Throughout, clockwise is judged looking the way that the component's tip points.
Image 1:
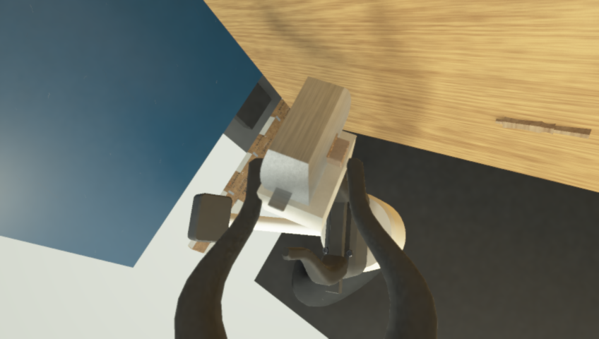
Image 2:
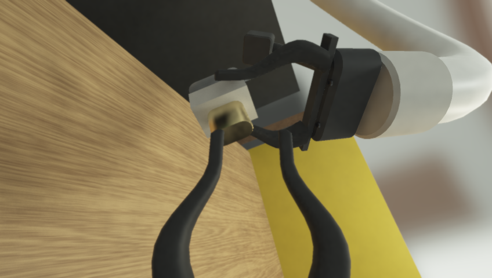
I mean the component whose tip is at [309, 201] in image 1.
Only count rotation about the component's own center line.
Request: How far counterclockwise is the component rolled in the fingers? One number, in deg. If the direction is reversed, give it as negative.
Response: -23
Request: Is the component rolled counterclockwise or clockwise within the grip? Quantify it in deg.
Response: Clockwise, 23°
